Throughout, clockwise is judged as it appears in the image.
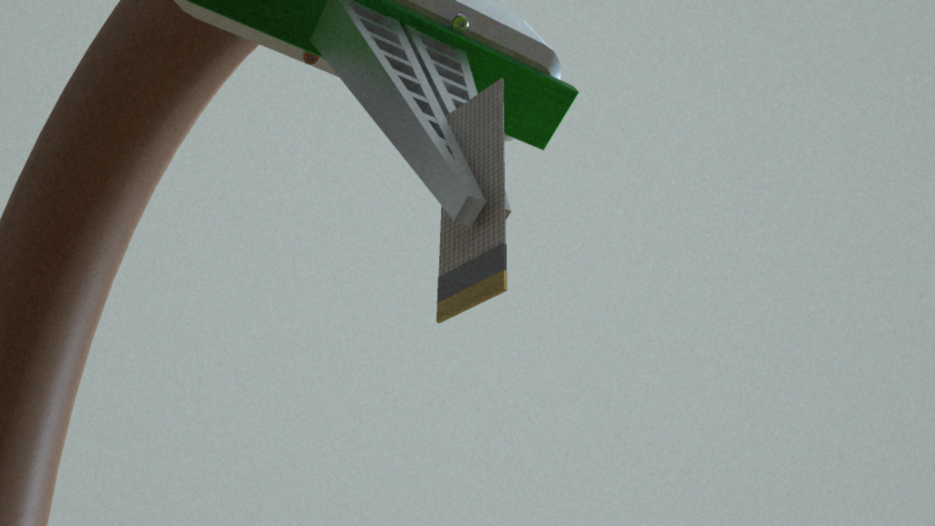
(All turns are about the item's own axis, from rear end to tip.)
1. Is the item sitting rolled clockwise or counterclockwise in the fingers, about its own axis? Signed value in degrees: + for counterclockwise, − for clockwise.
-13

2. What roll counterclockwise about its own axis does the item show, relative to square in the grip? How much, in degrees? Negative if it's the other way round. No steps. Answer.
-13
